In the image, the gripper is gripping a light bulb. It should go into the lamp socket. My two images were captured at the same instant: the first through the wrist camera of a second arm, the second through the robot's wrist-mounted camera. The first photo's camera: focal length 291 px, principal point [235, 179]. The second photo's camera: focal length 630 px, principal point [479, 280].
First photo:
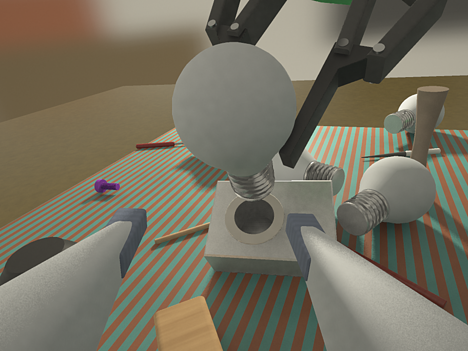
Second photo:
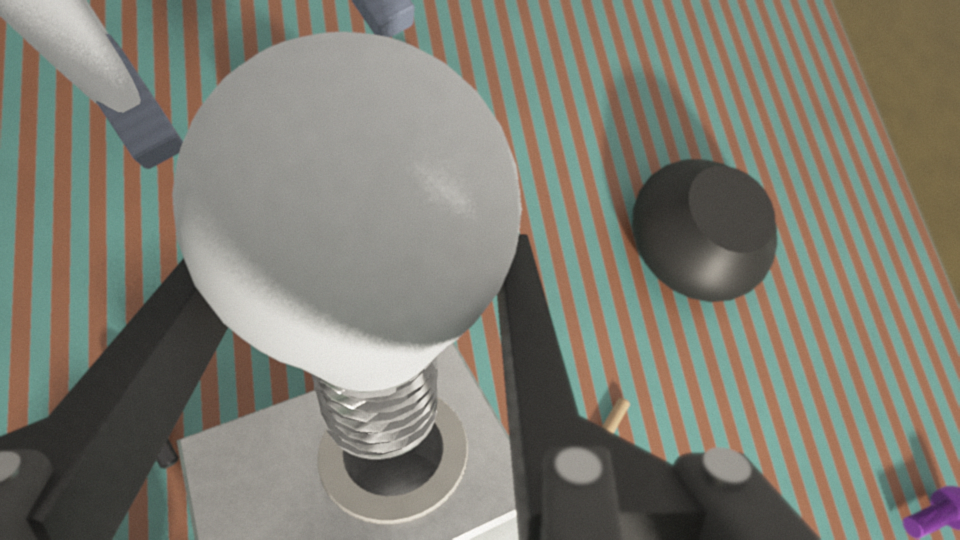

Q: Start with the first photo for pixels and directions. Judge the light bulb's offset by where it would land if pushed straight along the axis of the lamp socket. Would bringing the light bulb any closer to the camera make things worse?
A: No
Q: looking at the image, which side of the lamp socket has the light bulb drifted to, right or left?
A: right
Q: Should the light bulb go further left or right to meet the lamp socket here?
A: left
